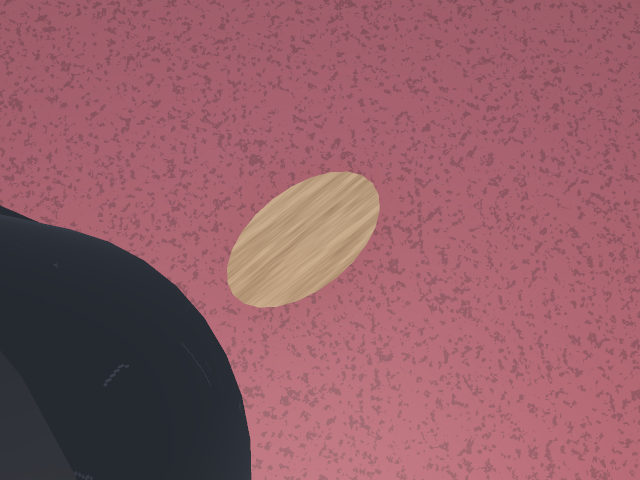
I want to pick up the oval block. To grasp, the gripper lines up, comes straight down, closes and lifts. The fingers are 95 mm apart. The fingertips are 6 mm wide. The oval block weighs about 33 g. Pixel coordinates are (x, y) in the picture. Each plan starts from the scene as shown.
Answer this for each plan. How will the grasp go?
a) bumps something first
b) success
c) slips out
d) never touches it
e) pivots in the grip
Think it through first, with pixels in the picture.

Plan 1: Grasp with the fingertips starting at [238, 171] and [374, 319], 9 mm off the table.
Way in: clear.
The fingers overlap it by 11 mm from their tips.
Width at the pads: 44 mm
Once gripped, the pads press on it head-on.
Weight: about 33 g
Center of mass: [304, 240], 1 mm horizontally from the middle of where it's gripped
The pads can hold that.
Answer: b

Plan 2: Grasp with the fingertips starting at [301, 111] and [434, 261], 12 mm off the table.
Way in: clear.
The fingers overlap it by 8 mm from their tips.
They meet a corner or a slope.
That's too steep for friction to hold.
Answer: c

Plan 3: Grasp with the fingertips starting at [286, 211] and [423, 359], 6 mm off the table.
Way in: a finger hits the oval block at [275, 205].
Answer: a

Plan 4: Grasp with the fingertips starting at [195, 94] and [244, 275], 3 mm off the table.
Way in: a finger hits the oval block at [245, 279].
Answer: a

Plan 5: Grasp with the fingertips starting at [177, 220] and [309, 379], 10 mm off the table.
Way in: clear.
The fingers overlap it by 9 mm from their tips.
They meet a corner or a slope.
That's too steep for friction to hold.
Answer: c

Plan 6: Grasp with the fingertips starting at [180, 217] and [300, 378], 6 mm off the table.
Way in: clear.
The fingers overlap it by 14 mm from their tips.
They meet a corner or a slope.
That's too steep for friction to hold.
Answer: c
